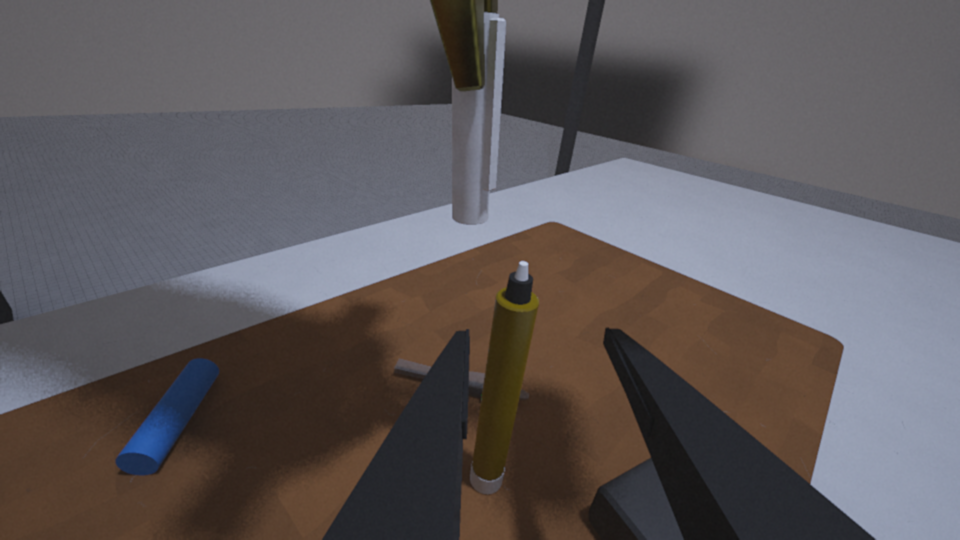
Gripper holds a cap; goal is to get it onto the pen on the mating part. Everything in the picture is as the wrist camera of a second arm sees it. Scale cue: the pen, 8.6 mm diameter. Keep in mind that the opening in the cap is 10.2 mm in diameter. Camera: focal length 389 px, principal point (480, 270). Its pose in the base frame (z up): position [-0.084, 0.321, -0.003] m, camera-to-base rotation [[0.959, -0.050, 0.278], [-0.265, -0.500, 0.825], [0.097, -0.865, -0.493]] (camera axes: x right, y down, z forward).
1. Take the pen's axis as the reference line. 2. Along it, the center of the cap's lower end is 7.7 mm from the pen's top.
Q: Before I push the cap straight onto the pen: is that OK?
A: Not yet. Tilt the cap's rear end 3° right, pivoting on its leading end. Move the cap 18.8 mm right and 12.3 mm to the near side. Then slide it straight on.

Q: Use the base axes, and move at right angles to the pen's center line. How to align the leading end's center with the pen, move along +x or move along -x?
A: +x

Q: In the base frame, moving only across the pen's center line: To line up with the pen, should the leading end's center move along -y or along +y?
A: -y

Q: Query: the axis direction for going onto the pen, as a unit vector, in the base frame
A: [0.00, 0.00, -1.00]

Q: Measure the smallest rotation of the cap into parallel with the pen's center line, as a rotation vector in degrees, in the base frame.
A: [0, 3, 0]

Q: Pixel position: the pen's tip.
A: (523, 263)

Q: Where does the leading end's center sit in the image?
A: (470, 218)

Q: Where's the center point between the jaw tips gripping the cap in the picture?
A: (477, 87)

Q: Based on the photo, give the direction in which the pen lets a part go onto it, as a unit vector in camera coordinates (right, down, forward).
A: [-0.10, 0.86, 0.49]

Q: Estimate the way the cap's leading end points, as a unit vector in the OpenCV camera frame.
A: [-0.04, 0.86, 0.50]

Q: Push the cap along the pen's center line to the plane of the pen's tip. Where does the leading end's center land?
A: (468, 239)
